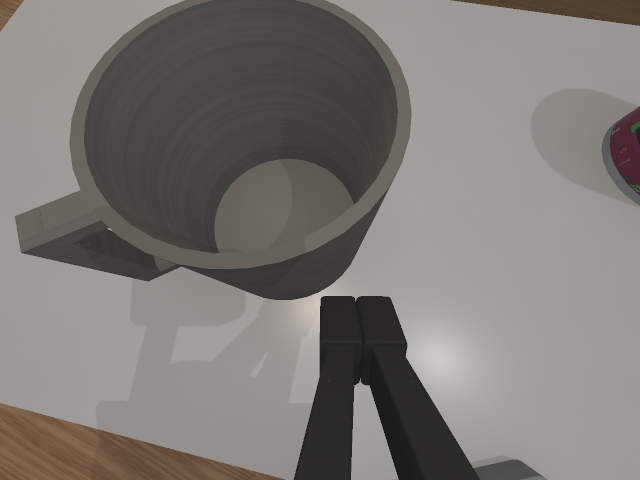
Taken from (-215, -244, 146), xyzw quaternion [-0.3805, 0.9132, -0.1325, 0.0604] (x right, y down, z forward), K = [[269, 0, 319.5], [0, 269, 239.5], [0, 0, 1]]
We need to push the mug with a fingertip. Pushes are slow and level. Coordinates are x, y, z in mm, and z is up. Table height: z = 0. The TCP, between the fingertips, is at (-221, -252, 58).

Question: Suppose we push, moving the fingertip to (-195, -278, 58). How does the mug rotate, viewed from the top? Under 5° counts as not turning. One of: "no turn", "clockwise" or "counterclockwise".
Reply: counterclockwise

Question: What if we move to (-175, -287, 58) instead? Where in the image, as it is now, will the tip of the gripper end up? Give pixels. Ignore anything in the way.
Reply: (329, 158)

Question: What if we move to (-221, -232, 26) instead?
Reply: (311, 353)

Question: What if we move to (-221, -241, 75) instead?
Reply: (330, 348)

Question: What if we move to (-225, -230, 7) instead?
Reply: (316, 358)

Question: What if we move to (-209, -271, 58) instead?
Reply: (368, 250)

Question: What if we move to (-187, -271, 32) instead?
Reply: (321, 230)
